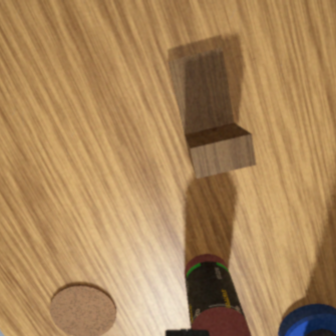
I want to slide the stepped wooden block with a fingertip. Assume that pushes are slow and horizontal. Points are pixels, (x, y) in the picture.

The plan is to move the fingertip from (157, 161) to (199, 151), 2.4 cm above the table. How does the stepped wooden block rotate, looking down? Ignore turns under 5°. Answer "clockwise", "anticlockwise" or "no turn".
anticlockwise
